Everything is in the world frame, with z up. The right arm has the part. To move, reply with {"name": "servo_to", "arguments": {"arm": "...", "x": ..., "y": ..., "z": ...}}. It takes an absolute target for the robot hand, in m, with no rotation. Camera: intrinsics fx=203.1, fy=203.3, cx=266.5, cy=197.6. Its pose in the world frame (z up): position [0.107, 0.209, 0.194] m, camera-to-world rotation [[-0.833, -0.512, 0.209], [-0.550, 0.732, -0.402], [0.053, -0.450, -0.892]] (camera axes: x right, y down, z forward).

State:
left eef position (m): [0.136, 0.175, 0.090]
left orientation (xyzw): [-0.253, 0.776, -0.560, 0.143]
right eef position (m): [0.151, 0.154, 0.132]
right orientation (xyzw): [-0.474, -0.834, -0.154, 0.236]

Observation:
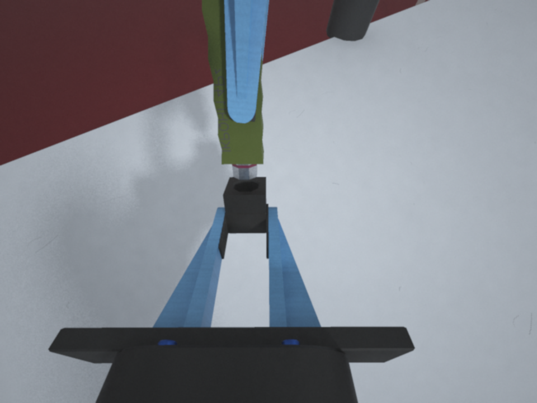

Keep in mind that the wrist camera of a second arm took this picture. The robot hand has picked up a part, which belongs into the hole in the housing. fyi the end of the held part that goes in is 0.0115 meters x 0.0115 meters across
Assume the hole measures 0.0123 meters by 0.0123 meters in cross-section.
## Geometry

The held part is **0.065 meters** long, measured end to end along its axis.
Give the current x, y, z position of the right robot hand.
[0.151, 0.154, 0.132]

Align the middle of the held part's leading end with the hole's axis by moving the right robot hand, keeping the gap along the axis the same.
{"name": "servo_to", "arguments": {"arm": "right", "x": 0.151, "y": 0.154, "z": 0.132}}

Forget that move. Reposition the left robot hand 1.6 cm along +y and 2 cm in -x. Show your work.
Now at [0.136, 0.175, 0.090]
Move by [-0.020, 0.016, 0.000]
x: 0.136 - 0.020 = 0.116
y: 0.175 + 0.016 = 0.191
z: 0.090 + 0.000 = 0.090
Final answer: {"name": "servo_to", "arguments": {"arm": "left", "x": 0.116, "y": 0.191, "z": 0.090}}
